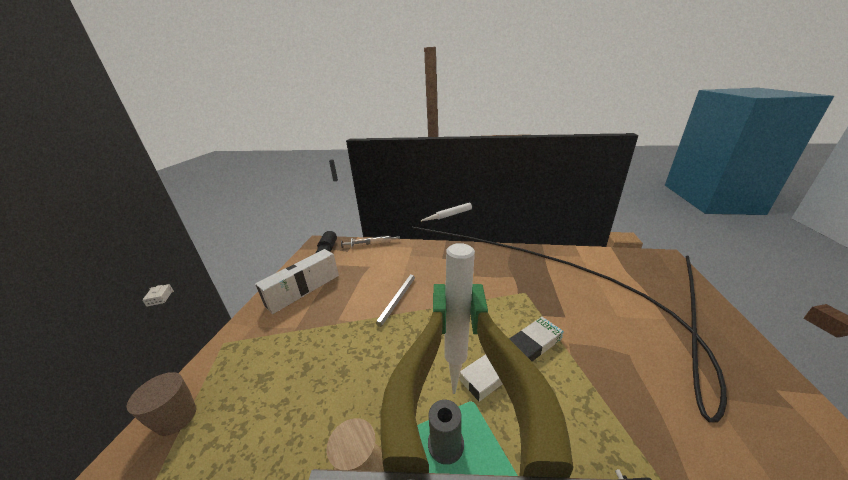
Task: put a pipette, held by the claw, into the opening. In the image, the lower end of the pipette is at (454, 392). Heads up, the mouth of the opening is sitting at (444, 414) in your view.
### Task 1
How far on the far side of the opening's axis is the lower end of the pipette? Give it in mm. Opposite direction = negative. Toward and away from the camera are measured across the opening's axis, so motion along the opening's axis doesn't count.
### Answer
1.6

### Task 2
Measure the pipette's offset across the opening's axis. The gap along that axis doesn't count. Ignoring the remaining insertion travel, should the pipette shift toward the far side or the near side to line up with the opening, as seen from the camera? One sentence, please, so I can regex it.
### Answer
It should shift toward the near side.

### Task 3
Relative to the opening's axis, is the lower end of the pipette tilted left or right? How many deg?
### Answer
2° left

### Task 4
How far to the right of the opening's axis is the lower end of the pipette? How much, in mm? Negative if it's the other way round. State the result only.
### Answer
6.0

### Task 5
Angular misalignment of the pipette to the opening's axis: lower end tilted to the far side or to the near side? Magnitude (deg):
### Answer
1° to the near side

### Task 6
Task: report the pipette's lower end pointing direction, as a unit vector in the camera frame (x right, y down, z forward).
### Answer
[0.02, 0.87, 0.48]

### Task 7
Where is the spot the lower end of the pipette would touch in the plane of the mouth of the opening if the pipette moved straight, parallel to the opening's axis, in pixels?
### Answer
(454, 412)

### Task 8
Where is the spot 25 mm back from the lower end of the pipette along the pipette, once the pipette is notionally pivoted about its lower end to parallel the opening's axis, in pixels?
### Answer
(453, 366)

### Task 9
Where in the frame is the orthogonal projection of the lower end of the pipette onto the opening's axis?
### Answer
(444, 395)
